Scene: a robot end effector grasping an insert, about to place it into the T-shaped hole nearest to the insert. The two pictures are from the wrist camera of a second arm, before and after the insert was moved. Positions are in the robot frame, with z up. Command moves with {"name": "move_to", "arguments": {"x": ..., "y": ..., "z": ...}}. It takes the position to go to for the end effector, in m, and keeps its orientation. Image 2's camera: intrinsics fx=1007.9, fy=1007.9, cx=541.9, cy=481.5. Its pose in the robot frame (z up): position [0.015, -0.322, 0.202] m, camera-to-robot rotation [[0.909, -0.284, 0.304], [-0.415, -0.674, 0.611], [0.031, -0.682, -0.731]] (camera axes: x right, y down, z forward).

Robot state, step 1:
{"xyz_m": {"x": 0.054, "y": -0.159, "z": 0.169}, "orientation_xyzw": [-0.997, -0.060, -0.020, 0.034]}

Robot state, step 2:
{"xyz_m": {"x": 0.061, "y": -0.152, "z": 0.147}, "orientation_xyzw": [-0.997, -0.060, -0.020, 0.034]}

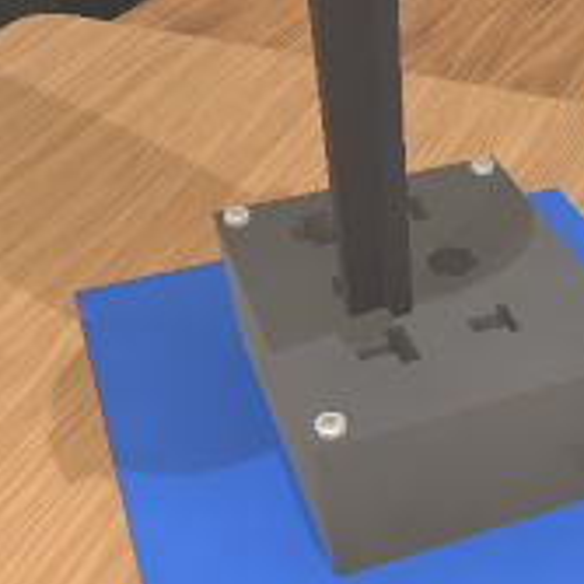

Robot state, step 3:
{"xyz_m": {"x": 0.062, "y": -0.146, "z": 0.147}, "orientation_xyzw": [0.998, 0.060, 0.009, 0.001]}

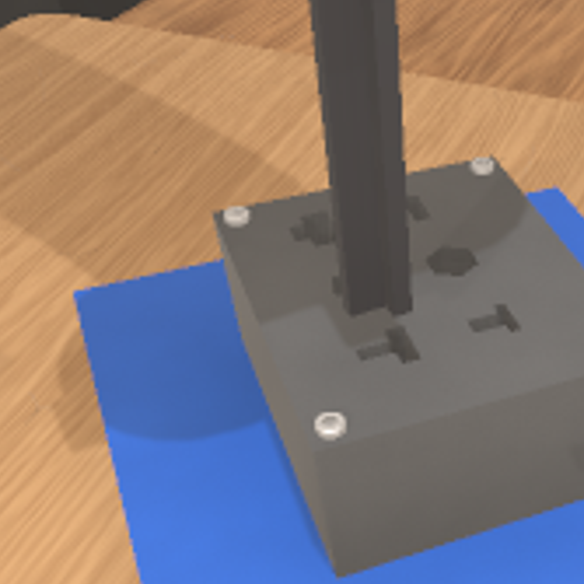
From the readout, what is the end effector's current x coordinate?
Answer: 0.062
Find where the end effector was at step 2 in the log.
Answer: {"x": 0.061, "y": -0.152, "z": 0.147}
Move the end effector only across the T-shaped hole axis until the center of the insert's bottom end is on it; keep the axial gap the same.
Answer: {"name": "move_to", "arguments": {"x": 0.063, "y": -0.148, "z": 0.147}}
